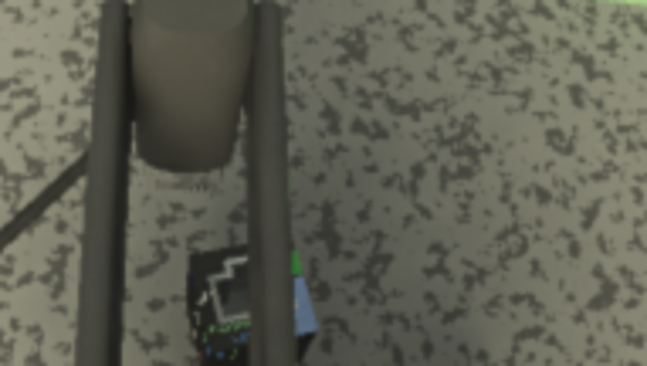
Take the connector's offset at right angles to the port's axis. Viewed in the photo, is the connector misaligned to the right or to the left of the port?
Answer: Left

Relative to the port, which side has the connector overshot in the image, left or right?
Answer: Left

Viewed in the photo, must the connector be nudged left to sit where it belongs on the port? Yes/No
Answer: No

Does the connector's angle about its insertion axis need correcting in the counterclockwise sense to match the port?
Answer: Yes.

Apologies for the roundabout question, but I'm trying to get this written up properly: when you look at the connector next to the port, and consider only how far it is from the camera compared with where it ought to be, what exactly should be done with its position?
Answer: Move it closer to the camera

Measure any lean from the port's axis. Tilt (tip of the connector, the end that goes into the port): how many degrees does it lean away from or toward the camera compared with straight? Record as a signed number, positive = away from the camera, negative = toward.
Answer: 1.6°

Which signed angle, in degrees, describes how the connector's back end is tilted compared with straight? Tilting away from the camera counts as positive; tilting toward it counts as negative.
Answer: -1.6°
